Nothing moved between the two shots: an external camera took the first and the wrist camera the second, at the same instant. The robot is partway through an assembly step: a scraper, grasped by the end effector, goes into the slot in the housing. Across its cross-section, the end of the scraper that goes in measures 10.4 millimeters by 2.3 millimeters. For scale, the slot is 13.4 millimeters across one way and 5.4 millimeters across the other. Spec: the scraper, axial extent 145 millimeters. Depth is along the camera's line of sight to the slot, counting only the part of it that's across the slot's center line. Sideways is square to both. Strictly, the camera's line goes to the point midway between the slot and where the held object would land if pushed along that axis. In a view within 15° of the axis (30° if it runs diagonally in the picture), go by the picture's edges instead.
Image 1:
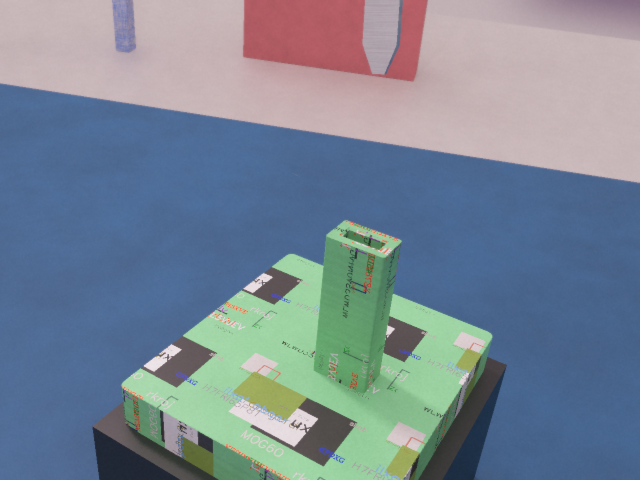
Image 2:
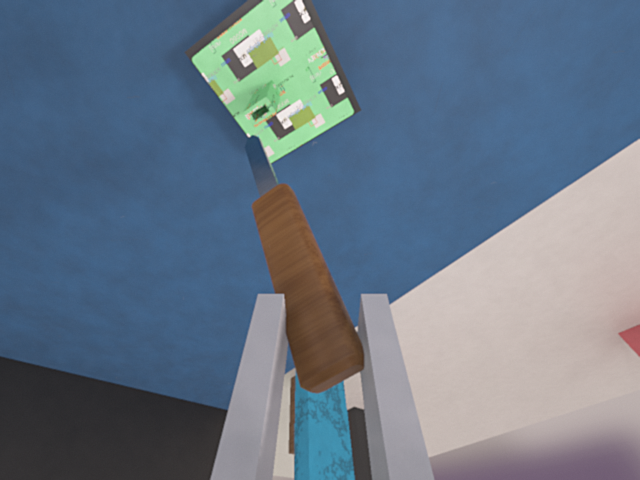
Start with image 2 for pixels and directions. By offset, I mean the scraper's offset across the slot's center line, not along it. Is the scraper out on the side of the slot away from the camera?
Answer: No
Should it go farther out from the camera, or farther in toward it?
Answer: Farther out from the camera, 2 mm.
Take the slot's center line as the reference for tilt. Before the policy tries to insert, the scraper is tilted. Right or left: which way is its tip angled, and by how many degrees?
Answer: Left, 17.2 degrees
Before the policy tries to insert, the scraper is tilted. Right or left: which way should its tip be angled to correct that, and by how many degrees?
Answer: Right, 17.2 degrees
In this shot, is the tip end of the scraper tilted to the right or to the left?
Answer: It's tilted to the left.
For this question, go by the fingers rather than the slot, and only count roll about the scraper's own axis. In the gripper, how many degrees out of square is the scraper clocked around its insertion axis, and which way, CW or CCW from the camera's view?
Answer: 29.1° CCW
